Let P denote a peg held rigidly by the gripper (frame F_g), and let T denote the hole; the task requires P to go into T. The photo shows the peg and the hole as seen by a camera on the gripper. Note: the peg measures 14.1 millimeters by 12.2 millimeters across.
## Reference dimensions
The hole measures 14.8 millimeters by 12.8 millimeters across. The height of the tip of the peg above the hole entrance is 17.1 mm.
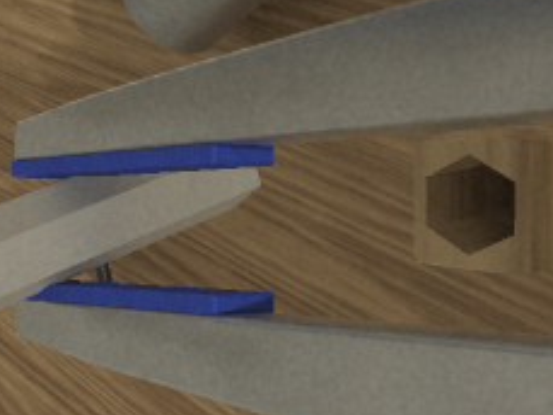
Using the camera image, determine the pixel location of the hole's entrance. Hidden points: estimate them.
(468, 205)
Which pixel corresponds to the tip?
(227, 163)
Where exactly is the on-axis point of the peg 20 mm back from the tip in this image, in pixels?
(138, 200)
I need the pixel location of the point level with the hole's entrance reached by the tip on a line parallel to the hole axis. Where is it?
(301, 151)
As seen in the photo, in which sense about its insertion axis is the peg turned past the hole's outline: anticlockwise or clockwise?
anticlockwise
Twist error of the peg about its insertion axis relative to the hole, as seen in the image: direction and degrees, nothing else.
counterclockwise 6°
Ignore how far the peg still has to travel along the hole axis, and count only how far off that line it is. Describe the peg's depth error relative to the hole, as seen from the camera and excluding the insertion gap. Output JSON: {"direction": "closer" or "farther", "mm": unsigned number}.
{"direction": "farther", "mm": 25.2}
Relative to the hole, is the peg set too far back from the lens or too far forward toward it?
Too far back from the lens, 25.2 mm.
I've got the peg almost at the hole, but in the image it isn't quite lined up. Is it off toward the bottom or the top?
top
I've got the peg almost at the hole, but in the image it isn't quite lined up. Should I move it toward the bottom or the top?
bottom
